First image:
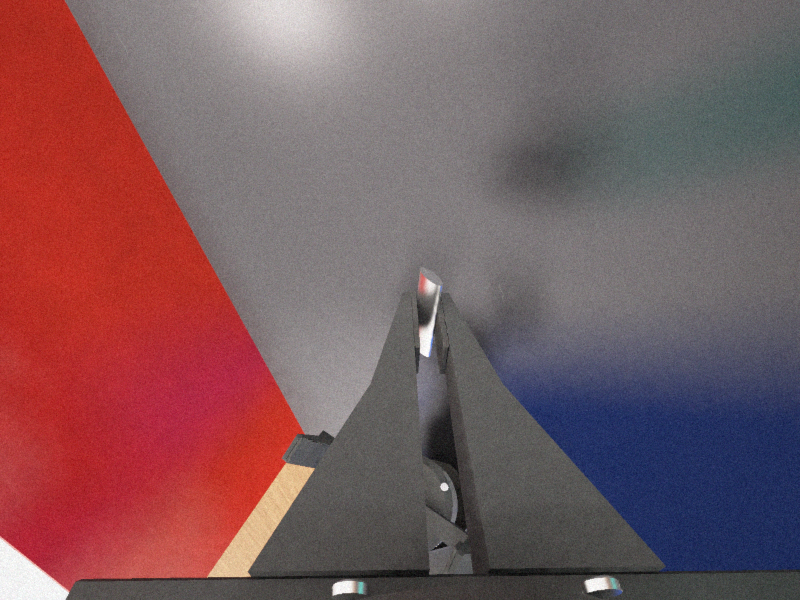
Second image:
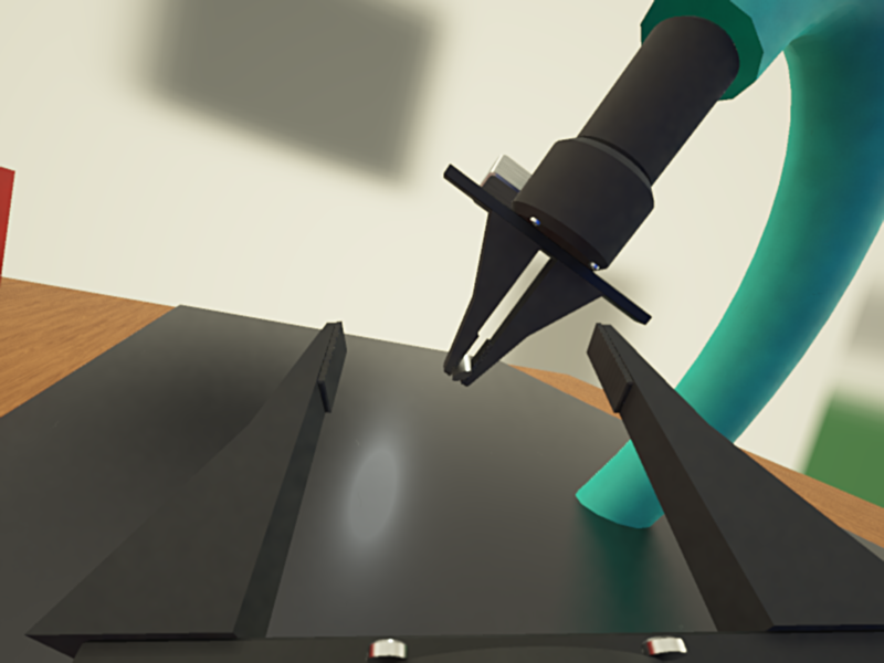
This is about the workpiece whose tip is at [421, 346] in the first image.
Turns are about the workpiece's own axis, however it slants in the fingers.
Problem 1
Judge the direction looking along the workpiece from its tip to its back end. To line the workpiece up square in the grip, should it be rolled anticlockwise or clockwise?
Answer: anticlockwise
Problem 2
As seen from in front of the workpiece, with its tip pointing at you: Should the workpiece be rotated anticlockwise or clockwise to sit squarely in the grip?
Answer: anticlockwise
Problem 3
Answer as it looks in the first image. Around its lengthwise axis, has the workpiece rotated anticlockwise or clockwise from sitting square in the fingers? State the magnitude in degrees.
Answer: 31° anticlockwise
